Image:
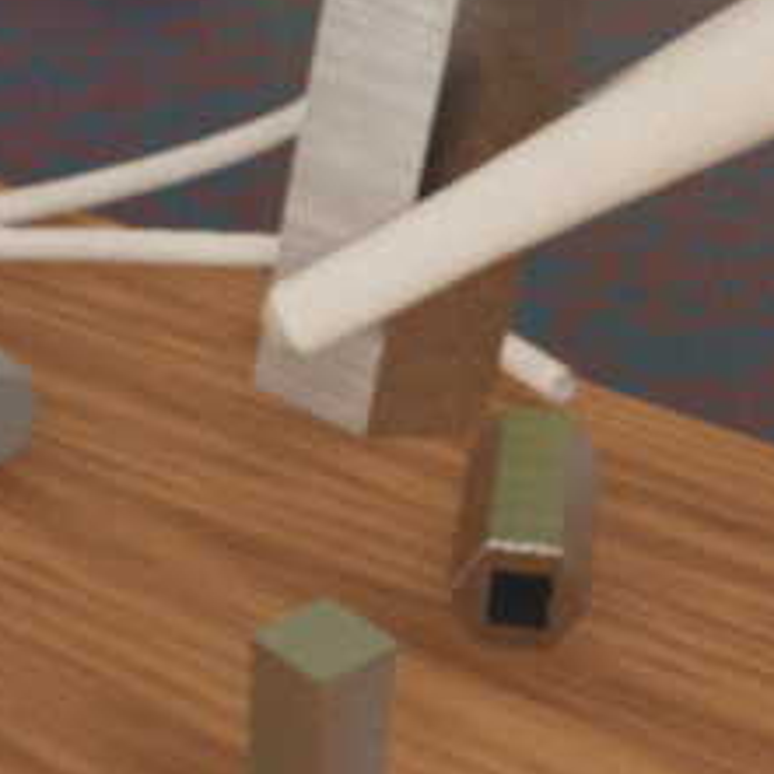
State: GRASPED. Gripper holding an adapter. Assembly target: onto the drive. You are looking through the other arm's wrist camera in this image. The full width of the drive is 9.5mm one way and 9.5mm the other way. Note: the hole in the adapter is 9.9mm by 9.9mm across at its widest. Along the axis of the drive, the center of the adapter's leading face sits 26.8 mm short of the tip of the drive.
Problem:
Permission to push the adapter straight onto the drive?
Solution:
No. Swing the adapter's tail end 8 degrees to the left and 6 degrees toward the viewer, pivoting on its leading end. Twist it 12 degrees clockwise, as seen from its tail end. Move the adapter 3 mm to the left and 3 mm away from the viewer. Then slide it straight on.
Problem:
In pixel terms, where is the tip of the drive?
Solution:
[324, 638]
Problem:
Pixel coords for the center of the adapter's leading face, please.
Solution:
[371, 387]
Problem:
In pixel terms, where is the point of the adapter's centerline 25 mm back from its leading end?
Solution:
[436, 85]
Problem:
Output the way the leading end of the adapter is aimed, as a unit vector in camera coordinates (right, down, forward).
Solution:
[-0.19, 0.85, 0.49]
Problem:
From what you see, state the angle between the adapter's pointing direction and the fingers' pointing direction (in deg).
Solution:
46 degrees
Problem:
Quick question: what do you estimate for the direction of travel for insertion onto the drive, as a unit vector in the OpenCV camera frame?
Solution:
[-0.05, 0.81, 0.59]
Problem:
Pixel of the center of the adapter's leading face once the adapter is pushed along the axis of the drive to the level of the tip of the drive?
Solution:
[354, 658]
